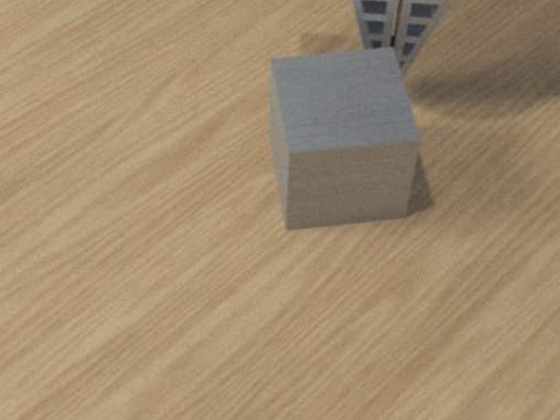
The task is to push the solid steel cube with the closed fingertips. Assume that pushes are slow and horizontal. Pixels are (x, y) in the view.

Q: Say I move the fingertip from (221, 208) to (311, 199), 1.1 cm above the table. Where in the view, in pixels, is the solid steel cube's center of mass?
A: (338, 139)

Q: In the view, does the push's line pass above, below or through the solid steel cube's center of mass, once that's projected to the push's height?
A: Below it

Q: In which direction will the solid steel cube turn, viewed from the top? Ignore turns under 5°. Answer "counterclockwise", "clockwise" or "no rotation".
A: counterclockwise
